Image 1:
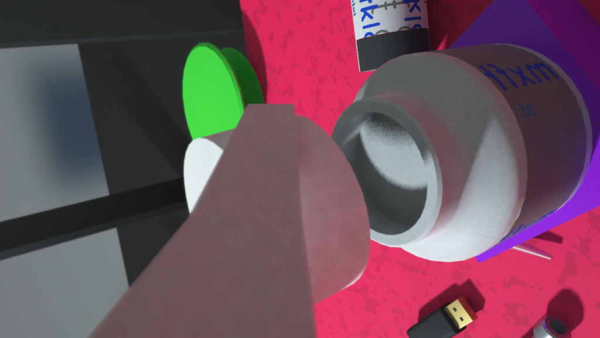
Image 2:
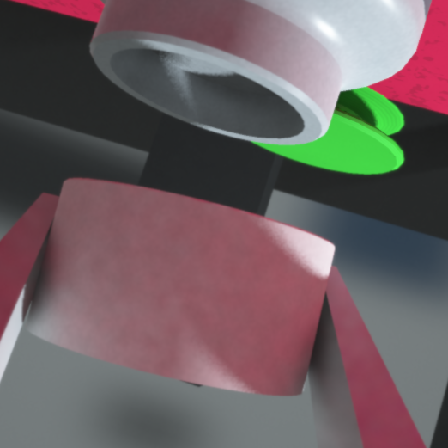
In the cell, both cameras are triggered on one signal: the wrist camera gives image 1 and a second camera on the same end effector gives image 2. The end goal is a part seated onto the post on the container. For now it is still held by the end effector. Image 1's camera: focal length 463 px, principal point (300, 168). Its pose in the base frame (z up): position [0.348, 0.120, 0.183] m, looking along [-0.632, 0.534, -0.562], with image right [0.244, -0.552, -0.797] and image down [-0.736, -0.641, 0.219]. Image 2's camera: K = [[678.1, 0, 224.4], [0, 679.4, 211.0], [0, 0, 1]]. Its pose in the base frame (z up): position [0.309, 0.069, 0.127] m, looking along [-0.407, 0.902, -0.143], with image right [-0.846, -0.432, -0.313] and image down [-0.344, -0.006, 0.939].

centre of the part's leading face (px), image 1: (309, 201)
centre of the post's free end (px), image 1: (376, 174)
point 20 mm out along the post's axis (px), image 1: (321, 192)
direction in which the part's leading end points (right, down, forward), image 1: [0.81, -0.29, 0.51]
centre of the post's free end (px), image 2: (206, 98)
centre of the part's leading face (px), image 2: (200, 216)
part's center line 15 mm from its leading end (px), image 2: (180, 298)
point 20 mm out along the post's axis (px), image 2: (169, 206)
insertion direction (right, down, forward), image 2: [0.31, -0.94, 0.14]
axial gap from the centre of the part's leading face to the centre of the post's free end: 19 mm
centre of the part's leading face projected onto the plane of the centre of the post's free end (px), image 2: (233, 117)
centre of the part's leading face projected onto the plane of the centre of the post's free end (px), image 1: (360, 184)

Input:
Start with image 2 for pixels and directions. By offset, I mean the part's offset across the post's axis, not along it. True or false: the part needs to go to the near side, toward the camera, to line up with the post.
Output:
True

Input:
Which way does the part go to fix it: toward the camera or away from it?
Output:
Toward the camera, 6 mm.

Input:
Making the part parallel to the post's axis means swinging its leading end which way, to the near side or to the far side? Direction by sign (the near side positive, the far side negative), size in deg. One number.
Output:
-2

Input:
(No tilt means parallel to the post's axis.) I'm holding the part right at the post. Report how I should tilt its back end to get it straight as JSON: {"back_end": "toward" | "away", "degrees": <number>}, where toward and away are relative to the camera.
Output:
{"back_end": "toward", "degrees": 2}

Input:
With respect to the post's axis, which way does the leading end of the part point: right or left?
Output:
left
